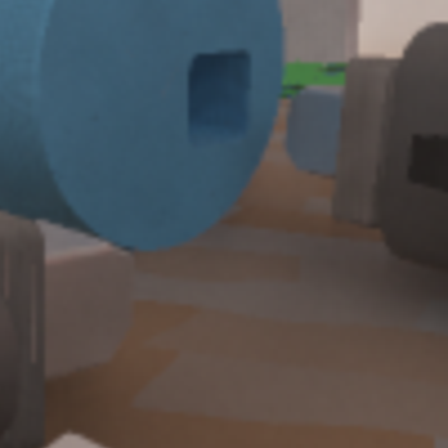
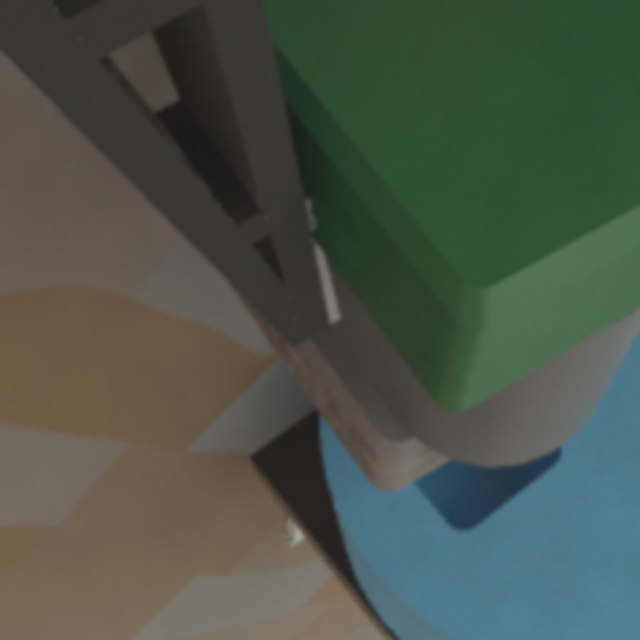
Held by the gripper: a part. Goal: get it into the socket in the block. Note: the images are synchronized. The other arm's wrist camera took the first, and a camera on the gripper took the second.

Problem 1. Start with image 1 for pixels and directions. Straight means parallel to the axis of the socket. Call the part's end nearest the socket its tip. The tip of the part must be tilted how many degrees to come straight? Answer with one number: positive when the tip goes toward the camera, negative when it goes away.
+7°
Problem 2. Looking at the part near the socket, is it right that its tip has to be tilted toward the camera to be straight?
Yes
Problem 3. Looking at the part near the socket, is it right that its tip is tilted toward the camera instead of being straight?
No
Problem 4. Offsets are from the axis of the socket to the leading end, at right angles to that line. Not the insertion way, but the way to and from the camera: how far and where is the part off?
10.7 mm too far from the camera
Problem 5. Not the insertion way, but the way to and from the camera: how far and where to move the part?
10.7 mm closer to the camera
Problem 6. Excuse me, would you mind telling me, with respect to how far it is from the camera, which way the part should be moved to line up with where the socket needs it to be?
Nearer the camera
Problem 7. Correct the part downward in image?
No
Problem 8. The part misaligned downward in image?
Yes
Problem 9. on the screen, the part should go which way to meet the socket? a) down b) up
b
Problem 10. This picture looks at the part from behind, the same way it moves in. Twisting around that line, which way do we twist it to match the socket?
Counterclockwise.
